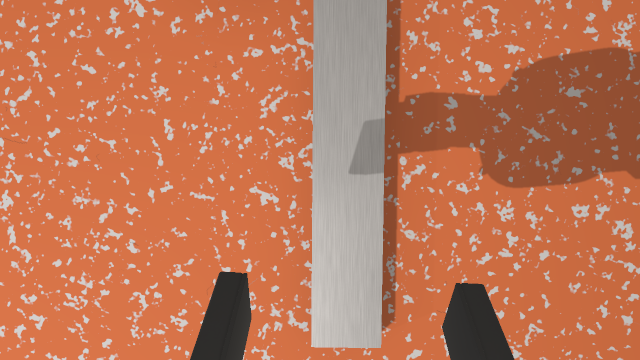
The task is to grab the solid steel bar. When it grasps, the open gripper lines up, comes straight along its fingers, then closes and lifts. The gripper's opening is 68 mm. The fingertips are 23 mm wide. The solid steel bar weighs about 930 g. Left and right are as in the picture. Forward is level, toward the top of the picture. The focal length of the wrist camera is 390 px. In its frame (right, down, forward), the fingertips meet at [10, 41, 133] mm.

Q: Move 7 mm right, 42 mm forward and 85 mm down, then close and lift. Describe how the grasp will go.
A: It's held firmly, and lifts cleanly.

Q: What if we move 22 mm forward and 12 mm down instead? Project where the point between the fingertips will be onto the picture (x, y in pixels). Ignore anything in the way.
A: [347, 230]

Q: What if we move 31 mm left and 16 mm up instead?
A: [248, 318]

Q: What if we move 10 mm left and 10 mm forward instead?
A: [318, 271]
